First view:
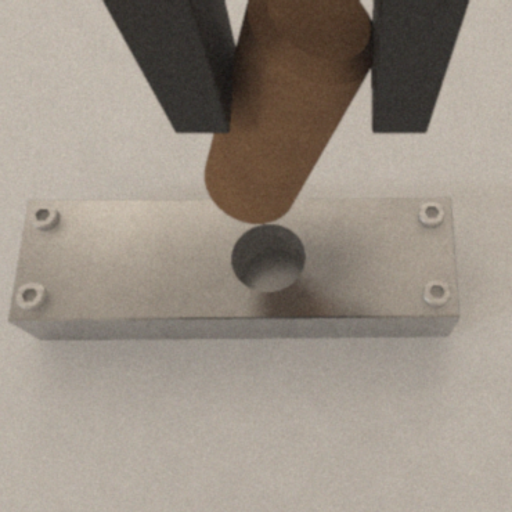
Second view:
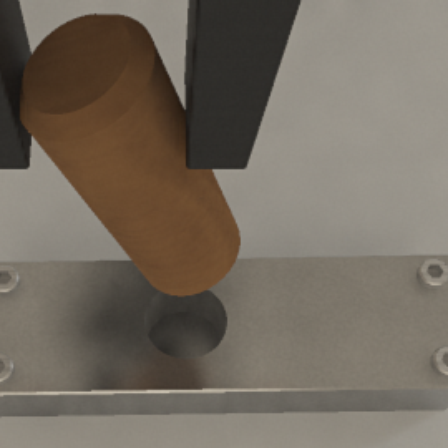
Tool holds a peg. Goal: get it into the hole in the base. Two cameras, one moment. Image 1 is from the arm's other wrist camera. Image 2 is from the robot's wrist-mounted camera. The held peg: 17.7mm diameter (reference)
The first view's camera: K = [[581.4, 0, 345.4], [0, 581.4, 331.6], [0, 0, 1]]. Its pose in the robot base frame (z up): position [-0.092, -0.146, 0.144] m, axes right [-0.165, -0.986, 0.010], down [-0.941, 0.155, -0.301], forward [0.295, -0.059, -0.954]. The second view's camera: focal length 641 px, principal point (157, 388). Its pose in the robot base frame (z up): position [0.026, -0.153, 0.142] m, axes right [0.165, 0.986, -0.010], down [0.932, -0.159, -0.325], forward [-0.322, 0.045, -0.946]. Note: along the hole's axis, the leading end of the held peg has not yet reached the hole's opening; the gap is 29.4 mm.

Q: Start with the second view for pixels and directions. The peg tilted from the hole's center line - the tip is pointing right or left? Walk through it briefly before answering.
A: Tip at (192, 254)
30 mm back along its center line: (123, 141)
If it were straight, that would be at (203, 131)
The difference has a component of 79.7 px left
At about 7.74 px/mm, that's 79.7 / 7.74 = 10.3 mm
Its top leans asin(10.3 / 30) = 20° that way, so its tip points right
=> Right
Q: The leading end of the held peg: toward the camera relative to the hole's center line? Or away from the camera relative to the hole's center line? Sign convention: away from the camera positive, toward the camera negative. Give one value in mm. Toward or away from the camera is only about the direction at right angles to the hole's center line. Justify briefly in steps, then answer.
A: The second view: tip at (192, 254), hole at (185, 320)
The first view: tip at (249, 186), hole at (268, 257)
Let g be the gap along the axis, d the offset away from the second view's camera, and s the offset to the right in the second view
s ≈ 0.4 mm
In the second view it looks 11.4 mm out along the axis: 0.42 g + 0.91 d = 11.4
In the first view it looks 13.9 mm out along the axis: 0.43 g - 0.84 d + 0.33 s = 13.9
Solving: g = 29.7 mm, d = -1.2 mm
=> -1.2
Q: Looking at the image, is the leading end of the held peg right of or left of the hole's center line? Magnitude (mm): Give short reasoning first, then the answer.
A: Tip at (192, 254), hole at (185, 320)
Gap along the axis ≈ 29.4 mm
Pushed straight in, it lands at (187, 325)
Its miss has a component of 1.7 px right
Scale that way ≈ 4.64 px/mm
Offset = 1.7 / 4.64 = 0.4 mm
=> Right, 0.4 mm
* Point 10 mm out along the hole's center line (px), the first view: (263, 238)
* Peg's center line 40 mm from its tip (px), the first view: (311, 33)
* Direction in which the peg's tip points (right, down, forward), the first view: [-0.35, 0.28, 0.89]
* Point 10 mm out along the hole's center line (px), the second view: (187, 299)
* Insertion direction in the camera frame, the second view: [0.01, 0.33, 0.95]
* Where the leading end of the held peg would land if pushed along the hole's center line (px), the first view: (267, 252)
